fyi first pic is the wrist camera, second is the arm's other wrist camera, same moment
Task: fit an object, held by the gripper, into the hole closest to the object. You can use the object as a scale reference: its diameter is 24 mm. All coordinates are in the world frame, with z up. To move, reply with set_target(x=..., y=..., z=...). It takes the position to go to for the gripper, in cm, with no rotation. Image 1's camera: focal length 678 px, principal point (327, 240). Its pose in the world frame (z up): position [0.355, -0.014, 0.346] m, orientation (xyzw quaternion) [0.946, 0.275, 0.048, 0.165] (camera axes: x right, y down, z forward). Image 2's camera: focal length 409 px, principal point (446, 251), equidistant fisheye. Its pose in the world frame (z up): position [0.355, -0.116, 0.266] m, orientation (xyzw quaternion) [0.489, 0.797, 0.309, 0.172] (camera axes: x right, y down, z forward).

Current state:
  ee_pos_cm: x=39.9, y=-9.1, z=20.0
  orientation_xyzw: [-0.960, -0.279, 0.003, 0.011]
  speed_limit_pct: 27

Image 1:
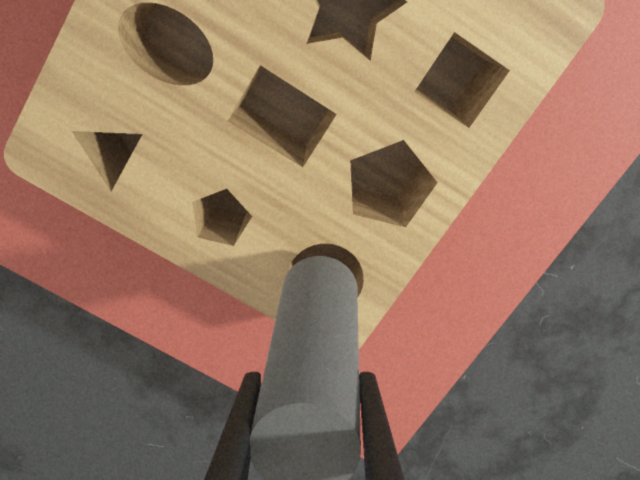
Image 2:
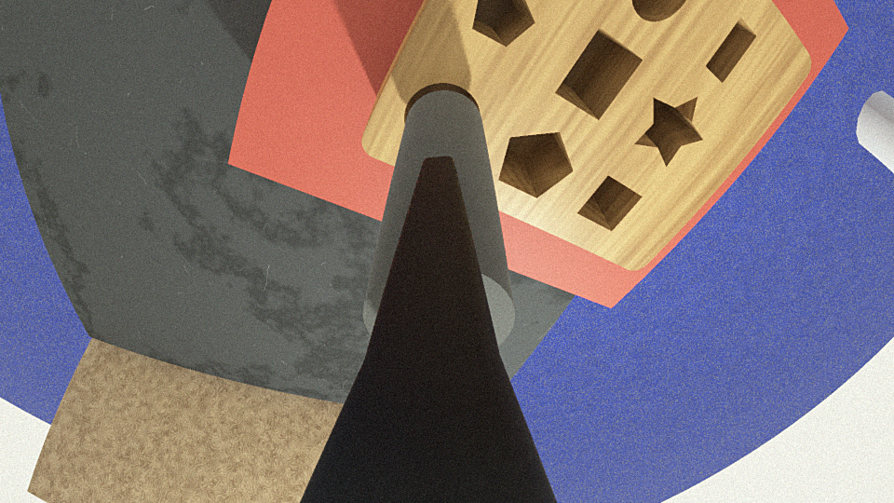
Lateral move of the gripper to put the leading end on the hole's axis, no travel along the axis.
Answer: set_target(x=40.1, y=-9.1, z=20.0)

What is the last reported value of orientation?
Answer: [-0.960, -0.279, 0.003, 0.011]
